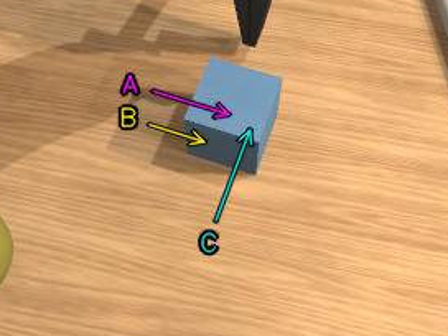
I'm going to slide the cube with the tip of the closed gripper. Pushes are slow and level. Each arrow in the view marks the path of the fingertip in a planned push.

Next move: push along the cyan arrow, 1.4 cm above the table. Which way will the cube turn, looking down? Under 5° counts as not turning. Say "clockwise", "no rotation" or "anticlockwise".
anticlockwise
